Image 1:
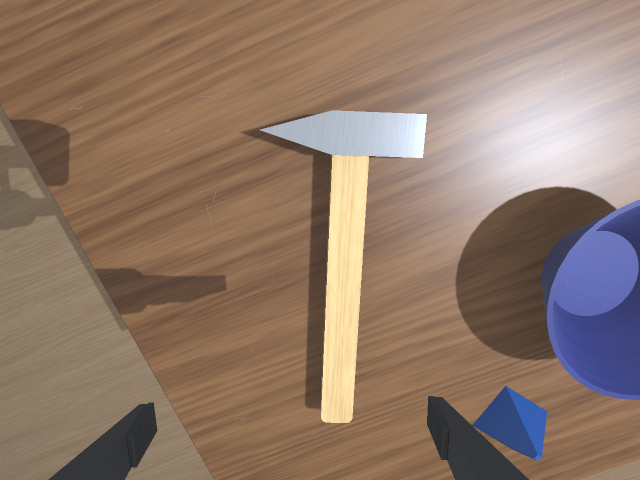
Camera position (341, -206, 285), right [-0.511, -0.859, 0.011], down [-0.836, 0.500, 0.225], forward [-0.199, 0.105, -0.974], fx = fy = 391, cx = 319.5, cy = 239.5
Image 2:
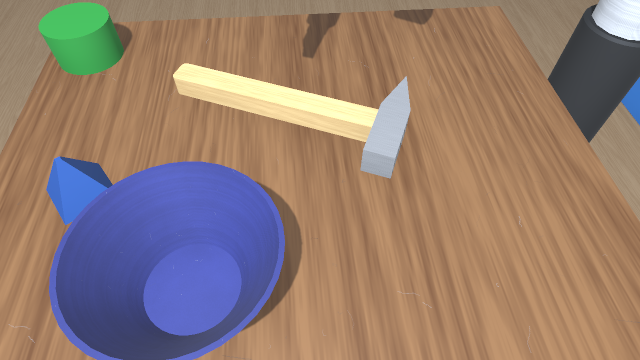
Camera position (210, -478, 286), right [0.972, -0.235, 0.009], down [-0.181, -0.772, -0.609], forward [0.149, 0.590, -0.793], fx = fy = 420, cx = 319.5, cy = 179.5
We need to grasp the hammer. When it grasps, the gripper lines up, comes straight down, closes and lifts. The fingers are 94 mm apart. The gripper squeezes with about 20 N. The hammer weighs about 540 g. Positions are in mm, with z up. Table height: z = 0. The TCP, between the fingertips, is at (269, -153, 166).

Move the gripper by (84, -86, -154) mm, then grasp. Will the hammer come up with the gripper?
No

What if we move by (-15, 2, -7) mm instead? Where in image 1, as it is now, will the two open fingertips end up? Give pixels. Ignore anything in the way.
(183, 436) and (436, 430)
